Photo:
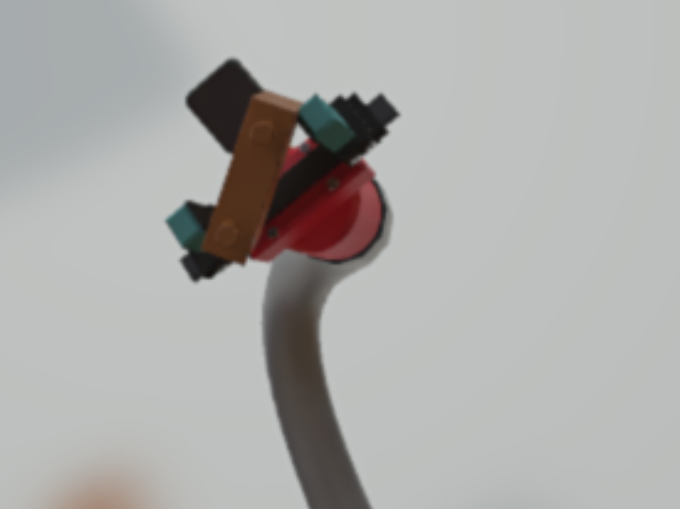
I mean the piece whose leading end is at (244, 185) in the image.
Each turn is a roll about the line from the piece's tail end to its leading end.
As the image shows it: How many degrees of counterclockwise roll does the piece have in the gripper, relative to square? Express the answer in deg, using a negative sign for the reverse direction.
31
